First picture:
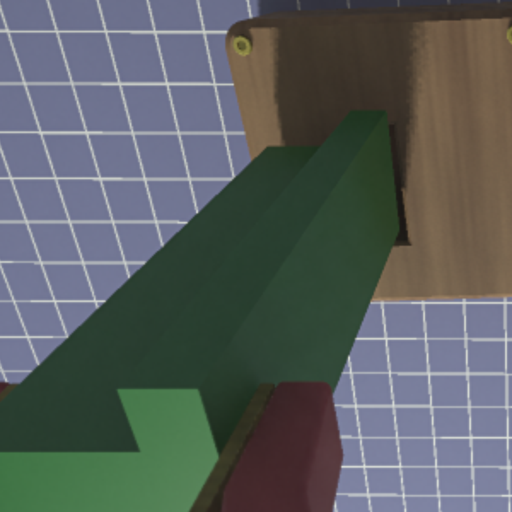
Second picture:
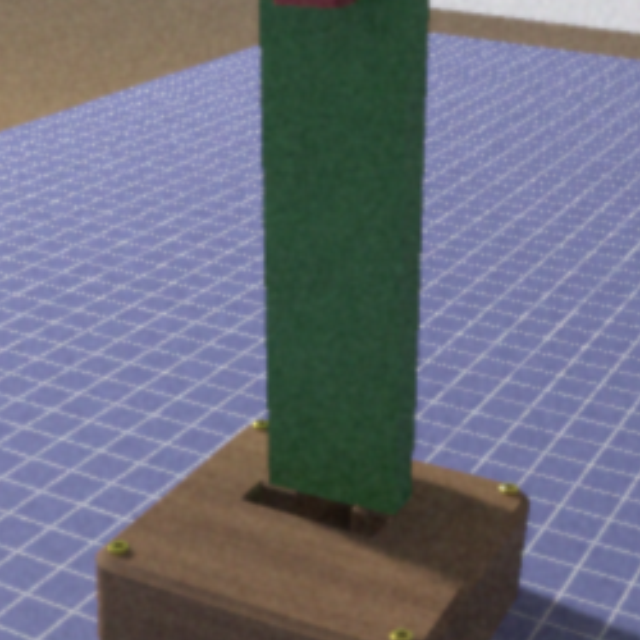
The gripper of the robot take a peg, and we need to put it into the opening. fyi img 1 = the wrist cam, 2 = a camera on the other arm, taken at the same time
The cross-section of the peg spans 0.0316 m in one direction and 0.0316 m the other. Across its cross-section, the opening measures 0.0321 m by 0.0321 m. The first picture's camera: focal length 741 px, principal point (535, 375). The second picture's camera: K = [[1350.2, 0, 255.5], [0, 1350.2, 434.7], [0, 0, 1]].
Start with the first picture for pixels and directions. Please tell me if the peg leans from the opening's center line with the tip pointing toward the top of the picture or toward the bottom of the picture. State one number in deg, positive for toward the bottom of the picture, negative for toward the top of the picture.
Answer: -3
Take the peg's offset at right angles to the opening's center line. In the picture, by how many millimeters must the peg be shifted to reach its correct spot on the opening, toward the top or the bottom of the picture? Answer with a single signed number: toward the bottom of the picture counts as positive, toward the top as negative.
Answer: +5.9 mm
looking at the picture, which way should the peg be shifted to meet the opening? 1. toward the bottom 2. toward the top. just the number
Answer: 1
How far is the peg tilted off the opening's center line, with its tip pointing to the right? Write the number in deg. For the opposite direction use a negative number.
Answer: 0
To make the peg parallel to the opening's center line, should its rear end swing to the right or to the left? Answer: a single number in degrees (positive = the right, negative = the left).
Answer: 0
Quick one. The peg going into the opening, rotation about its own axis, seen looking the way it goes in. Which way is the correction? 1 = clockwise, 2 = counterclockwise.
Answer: 2
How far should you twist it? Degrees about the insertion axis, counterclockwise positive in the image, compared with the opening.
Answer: +2
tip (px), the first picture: (332, 172)
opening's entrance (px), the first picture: (342, 188)
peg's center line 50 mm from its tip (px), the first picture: (277, 250)
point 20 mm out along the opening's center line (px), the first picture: (323, 211)
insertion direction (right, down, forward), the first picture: [0.01, -0.50, 0.86]
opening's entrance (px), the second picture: (336, 486)
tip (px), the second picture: (360, 470)
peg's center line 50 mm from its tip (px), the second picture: (363, 265)
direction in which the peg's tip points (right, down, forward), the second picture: [0.02, 0.90, 0.44]
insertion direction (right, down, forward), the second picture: [-0.03, 0.89, 0.46]
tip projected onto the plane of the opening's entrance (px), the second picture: (359, 492)
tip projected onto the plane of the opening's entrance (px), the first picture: (338, 166)
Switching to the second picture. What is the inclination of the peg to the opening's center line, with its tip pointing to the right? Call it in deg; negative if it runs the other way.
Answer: 3
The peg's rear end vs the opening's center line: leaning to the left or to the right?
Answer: left
